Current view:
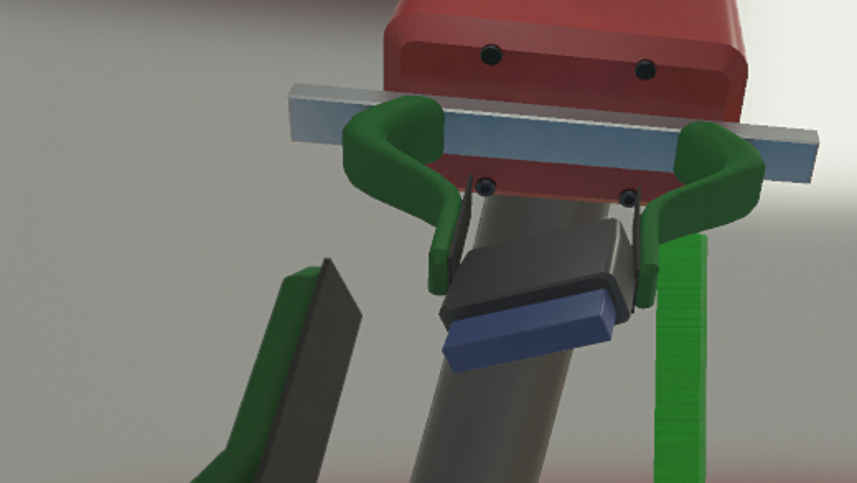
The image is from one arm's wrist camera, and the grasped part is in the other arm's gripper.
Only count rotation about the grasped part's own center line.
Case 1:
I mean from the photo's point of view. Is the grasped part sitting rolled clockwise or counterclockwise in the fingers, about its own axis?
counterclockwise
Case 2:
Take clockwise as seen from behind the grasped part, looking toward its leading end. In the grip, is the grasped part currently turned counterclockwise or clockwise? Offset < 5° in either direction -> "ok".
clockwise
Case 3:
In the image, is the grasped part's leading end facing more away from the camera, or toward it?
toward
